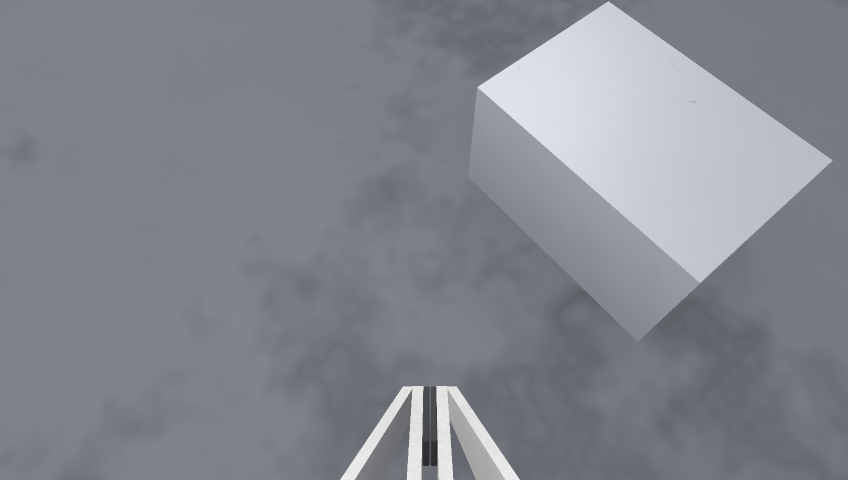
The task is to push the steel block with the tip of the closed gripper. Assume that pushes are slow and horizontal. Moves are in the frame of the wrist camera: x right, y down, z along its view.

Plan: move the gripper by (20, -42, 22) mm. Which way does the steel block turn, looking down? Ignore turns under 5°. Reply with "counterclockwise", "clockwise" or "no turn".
clockwise
